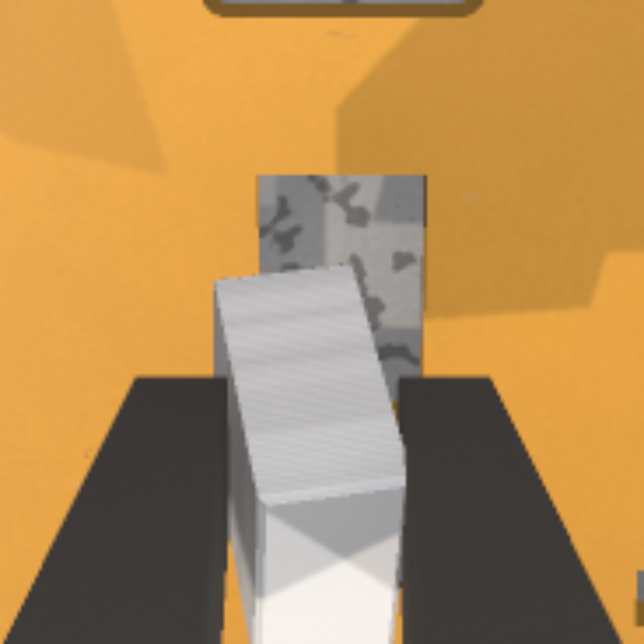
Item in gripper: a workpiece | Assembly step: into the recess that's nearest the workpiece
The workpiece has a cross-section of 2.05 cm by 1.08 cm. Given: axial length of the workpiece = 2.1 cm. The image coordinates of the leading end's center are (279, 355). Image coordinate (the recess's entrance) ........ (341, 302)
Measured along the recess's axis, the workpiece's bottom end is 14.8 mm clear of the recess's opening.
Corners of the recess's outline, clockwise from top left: (257, 175), (427, 175), (422, 423), (260, 423)
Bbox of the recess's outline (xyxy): [257, 175, 427, 423]
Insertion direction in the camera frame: [0.00, -0.31, 0.95]
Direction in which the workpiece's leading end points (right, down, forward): [-0.19, -0.61, 0.77]
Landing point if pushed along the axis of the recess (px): (281, 272)
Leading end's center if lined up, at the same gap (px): (344, 387)
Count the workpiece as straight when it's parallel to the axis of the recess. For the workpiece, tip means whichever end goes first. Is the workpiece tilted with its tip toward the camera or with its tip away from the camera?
It's tilted 20.8° with its tip toward the camera.
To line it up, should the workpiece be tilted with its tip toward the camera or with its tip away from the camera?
Tilt it 20.8° with its tip away from the camera.
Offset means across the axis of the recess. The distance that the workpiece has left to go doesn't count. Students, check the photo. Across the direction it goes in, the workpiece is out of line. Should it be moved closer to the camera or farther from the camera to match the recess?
Farther
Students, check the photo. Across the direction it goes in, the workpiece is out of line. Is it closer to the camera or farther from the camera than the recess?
Closer
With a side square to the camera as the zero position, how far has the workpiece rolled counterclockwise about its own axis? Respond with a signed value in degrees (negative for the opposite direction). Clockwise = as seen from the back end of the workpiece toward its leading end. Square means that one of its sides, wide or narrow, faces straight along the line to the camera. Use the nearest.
-9.8
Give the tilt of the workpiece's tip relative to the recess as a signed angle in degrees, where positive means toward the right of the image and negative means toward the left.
-11.0°
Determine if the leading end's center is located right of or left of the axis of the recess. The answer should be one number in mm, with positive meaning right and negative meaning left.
-5
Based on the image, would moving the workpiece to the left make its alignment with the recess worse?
Yes
